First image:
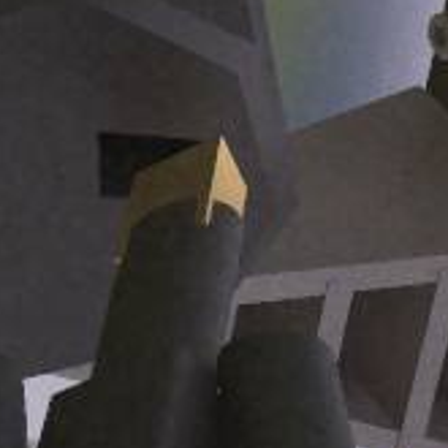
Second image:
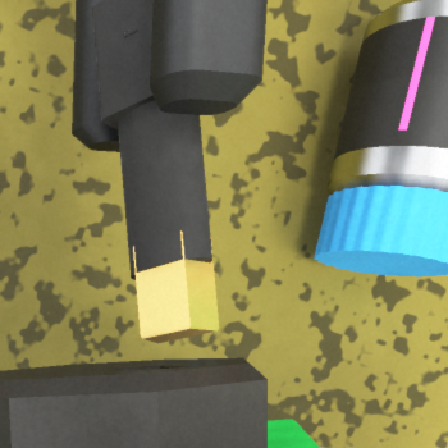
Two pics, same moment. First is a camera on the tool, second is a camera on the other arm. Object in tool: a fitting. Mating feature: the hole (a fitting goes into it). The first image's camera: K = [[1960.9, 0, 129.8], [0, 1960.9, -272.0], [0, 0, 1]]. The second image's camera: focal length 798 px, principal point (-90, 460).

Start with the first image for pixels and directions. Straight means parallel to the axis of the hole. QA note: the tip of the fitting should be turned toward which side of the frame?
Left
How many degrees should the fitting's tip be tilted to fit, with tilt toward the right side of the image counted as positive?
-11°
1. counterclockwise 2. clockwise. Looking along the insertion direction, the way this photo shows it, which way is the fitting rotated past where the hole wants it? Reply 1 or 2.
1
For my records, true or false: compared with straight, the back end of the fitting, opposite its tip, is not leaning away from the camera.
True
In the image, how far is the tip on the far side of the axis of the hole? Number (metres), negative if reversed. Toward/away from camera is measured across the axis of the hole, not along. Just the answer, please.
-0.002
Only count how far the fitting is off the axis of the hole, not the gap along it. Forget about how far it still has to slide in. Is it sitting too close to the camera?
Yes
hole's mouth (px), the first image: (150, 168)
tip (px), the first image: (195, 176)
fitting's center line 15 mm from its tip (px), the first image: (168, 309)
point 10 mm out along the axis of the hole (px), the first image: (156, 256)
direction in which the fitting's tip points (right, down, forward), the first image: [0.15, -0.38, 0.91]
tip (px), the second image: (176, 335)
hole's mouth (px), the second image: (148, 367)
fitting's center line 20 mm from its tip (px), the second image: (160, 157)
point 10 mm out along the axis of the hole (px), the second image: (146, 278)
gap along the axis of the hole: 0.003 m
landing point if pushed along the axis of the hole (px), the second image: (177, 367)
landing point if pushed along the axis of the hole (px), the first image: (192, 148)
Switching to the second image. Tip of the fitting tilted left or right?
Right
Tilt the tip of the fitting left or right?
Left
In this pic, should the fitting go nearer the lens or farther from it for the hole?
Farther
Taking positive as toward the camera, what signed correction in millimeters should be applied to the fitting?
-2 mm
